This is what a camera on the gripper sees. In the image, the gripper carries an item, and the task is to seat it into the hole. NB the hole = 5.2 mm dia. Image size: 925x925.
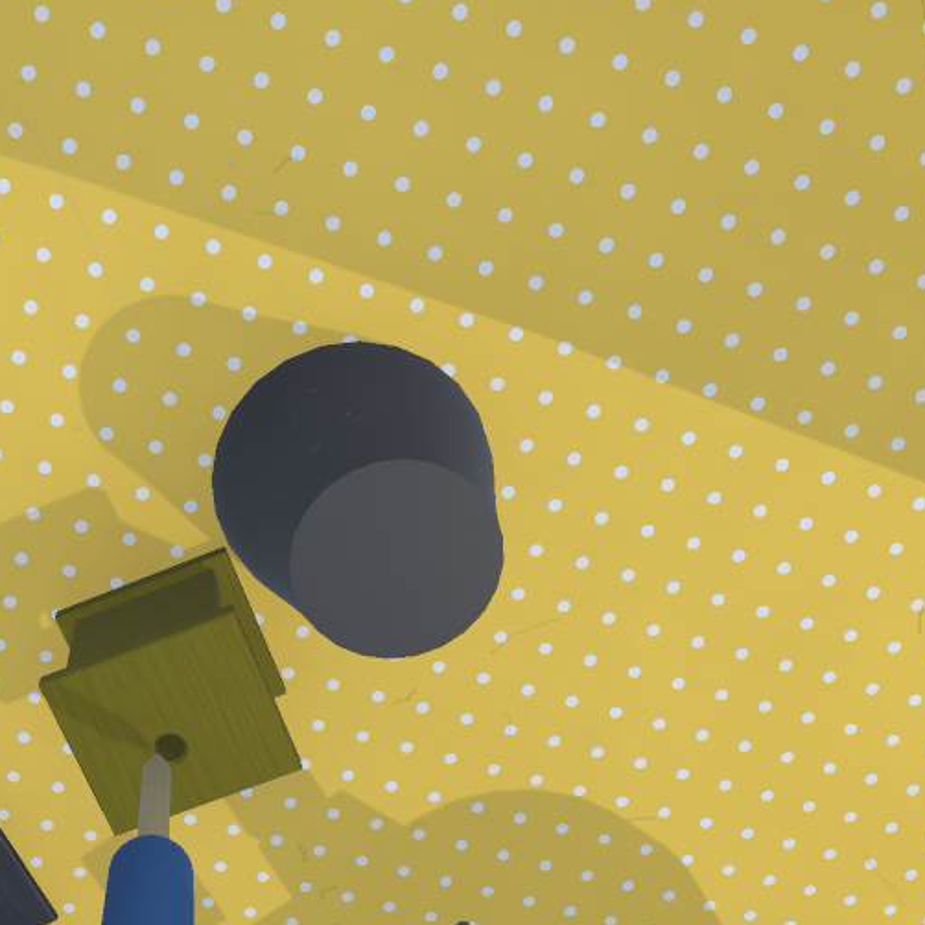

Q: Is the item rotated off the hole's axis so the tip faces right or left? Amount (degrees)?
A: right, 1°
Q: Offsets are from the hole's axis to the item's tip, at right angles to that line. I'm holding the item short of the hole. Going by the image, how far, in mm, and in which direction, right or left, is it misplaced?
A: 2 mm, left
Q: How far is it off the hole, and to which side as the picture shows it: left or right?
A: 2 mm to the left
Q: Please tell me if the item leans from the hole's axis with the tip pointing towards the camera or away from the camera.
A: away
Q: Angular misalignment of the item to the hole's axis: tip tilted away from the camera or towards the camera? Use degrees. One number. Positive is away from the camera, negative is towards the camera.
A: 10
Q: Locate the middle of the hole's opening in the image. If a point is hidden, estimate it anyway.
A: (169, 749)
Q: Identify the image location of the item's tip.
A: (157, 755)
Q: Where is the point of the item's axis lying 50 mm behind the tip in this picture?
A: (148, 912)
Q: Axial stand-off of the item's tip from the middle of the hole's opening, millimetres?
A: 1 mm
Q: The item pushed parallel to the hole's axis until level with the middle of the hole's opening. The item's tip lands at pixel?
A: (157, 750)
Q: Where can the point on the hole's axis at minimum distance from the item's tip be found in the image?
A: (169, 753)
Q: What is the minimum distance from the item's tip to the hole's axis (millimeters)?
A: 2 mm
